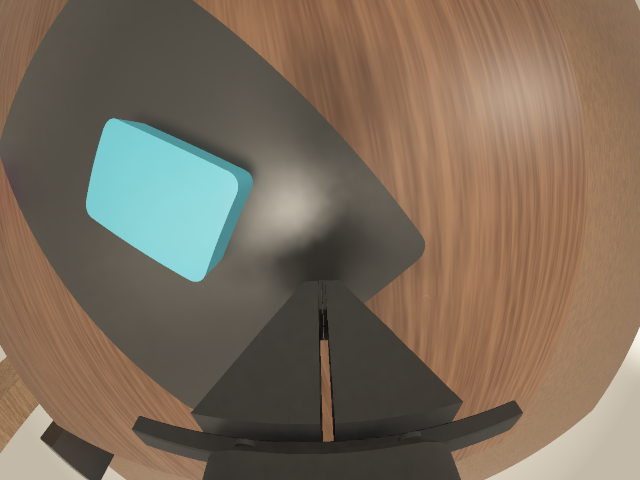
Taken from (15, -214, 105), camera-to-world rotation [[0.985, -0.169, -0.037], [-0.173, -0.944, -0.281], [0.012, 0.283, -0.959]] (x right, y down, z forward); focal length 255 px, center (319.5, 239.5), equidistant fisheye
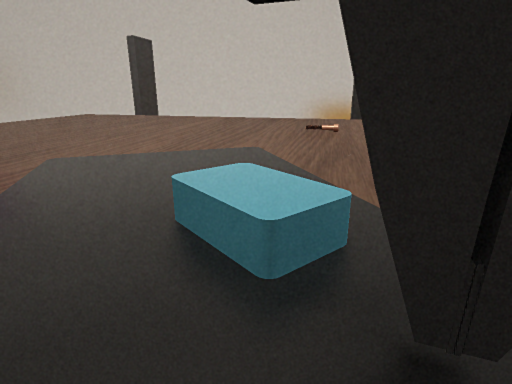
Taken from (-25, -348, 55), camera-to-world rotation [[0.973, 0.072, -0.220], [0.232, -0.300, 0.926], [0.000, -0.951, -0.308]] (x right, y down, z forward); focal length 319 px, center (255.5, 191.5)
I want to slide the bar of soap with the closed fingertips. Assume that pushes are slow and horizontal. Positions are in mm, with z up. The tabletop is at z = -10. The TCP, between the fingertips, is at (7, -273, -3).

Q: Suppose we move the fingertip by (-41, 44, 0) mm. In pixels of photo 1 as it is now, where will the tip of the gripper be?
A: (217, 221)

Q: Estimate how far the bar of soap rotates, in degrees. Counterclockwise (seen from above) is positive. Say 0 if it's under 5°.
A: 0
